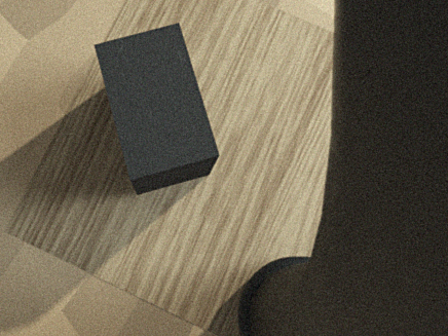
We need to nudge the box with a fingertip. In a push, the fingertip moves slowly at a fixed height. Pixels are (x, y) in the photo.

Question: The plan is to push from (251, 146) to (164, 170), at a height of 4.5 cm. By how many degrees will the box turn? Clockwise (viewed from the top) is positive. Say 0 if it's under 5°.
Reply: 40
